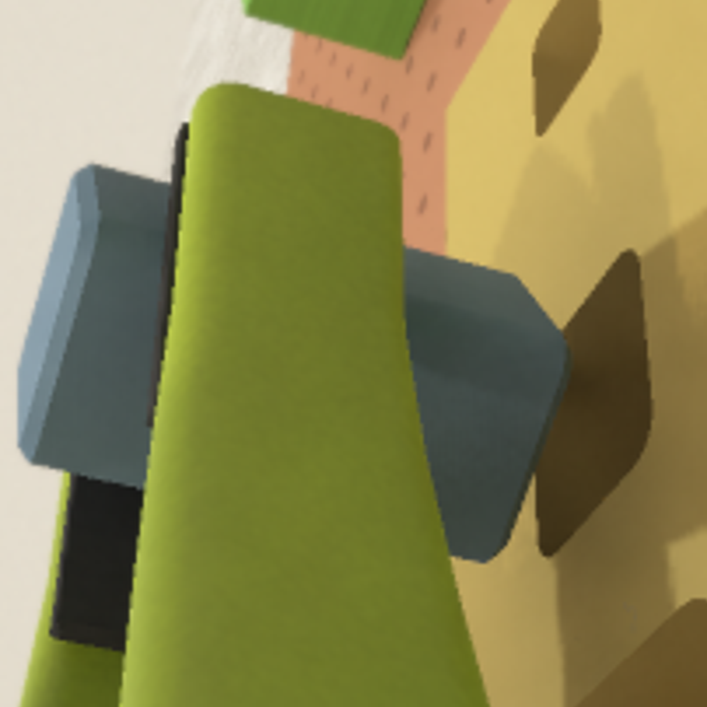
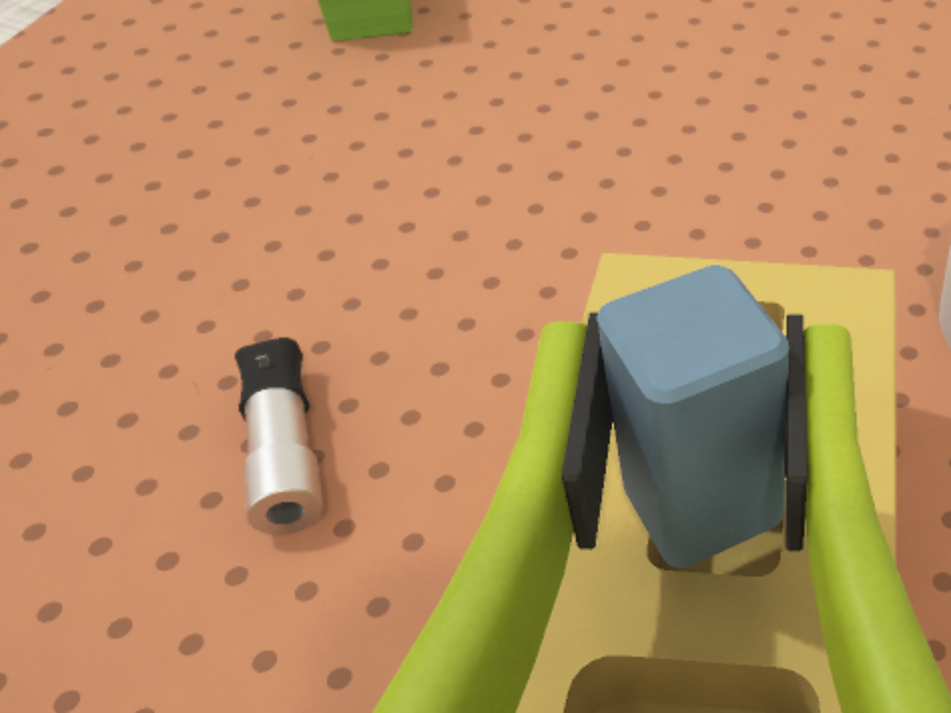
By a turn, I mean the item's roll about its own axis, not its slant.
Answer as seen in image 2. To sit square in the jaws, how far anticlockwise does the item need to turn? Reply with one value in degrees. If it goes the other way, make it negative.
-30
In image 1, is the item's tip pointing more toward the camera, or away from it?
away
